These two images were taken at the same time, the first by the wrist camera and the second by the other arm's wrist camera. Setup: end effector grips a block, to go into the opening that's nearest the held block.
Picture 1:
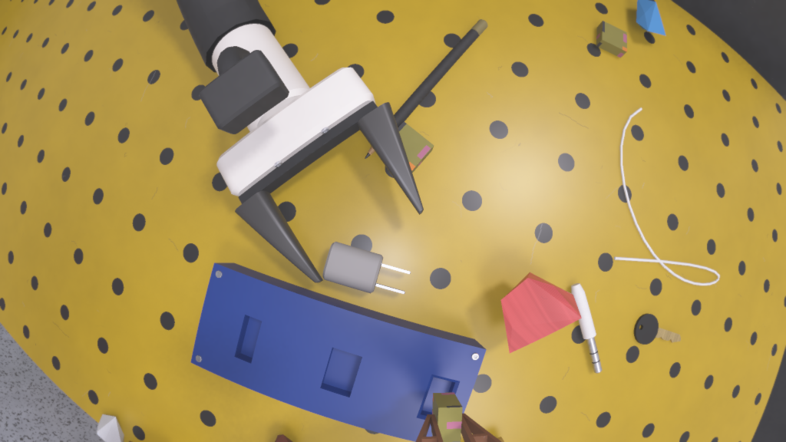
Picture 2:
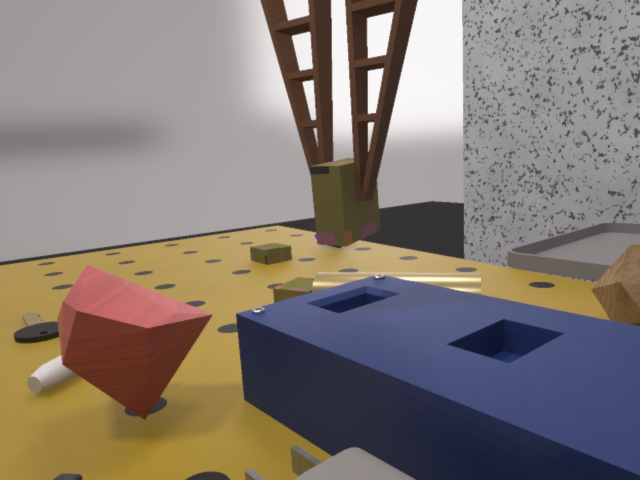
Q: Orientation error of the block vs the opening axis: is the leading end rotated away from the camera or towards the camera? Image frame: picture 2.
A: away
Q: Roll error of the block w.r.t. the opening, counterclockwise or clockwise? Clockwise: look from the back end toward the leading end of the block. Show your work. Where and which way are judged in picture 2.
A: Across its leading end, its midline runs from [336, 236] to [364, 238]
Matched to the opening, that would run from [339, 235] to [361, 239]
So it's rolled about 16° counterclockwise
So: counterclockwise
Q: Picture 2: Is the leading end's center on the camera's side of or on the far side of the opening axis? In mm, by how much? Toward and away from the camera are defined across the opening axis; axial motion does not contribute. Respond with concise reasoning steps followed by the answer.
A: Picture 2: leading end at [349, 237], opening at [353, 298]
Picture 1: leading end at [442, 412], opening at [438, 399]
Let g be the gap along the axis, d the offset away from picture 2's camera, and s the offset to the right in picture 2
s ≈ -0.3 mm
In picture 2 it looks 20.9 mm out along the axis: 0.96 g + 0.28 d = 20.9
In picture 1 it looks 7.4 mm out along the axis: 0.38 g + 0.9 d + 0.2 s = 7.4
Solving: g = 22.1 mm, d = -1.0 mm
So: camera's side, 1.0 mm
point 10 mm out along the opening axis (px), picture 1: [440, 406]
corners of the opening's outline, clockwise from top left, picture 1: [433, 378], [455, 383], [442, 420], [420, 415]
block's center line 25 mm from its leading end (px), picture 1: [449, 429]
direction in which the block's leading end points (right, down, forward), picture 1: [0.00, 0.18, 0.98]
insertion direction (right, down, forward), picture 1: [-0.01, 0.11, 0.99]
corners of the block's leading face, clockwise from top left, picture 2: [317, 244], [353, 228], [380, 230], [346, 246]
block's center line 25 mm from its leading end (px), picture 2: [344, 163]
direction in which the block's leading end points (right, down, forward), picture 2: [0.09, 0.96, 0.25]
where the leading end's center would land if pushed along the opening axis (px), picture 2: [353, 299]
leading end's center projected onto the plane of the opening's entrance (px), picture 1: [437, 398]
